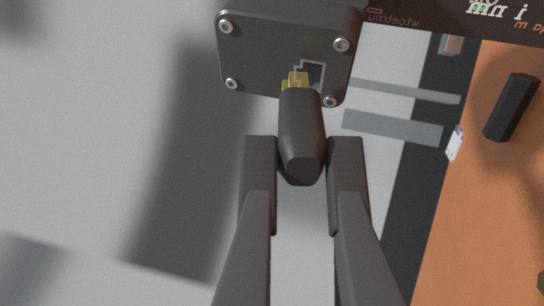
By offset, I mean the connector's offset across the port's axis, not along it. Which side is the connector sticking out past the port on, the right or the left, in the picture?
left

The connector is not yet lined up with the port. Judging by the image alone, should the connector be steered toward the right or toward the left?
Toward the right

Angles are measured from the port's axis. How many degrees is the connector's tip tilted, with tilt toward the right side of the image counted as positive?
-11°

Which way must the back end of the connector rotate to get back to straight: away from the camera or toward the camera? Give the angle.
Away from the camera, 13°
